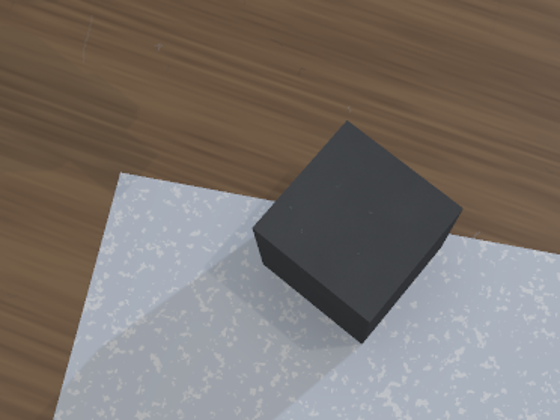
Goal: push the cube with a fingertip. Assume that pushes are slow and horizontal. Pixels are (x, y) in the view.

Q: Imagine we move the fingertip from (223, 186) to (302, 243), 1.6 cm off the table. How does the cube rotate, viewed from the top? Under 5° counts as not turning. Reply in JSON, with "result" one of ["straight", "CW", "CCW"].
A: {"result": "CCW"}
